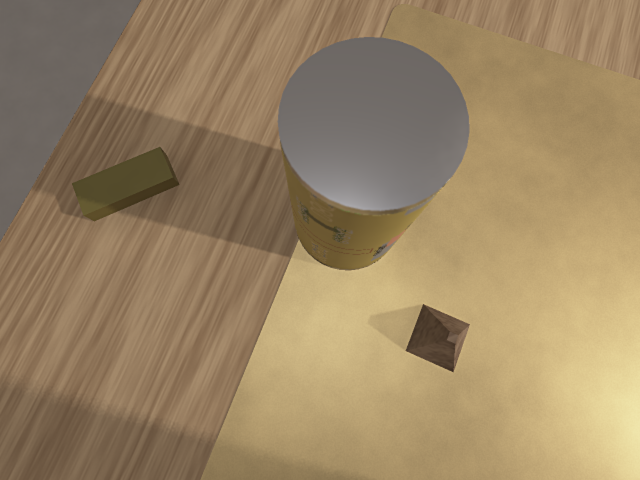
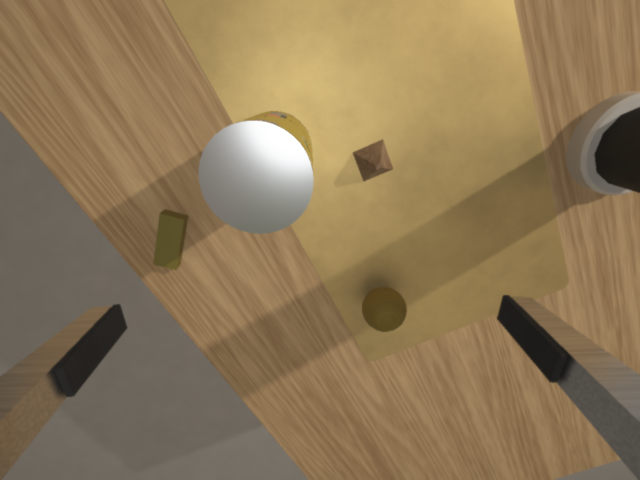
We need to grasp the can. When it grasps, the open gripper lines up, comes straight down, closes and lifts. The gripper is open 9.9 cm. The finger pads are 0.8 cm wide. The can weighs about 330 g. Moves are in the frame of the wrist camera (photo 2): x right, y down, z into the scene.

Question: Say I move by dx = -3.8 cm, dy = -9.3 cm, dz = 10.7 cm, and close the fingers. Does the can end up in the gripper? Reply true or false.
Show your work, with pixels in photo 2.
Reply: Open fingertips: (168, 115) and (336, 113)
Their height above the table: 10.2 cm
Way in: clear.
The fingers overlap it by 2.0 cm from their tips.
They meet a corner or a slope.
That's too steep for friction to hold.
Answer: false
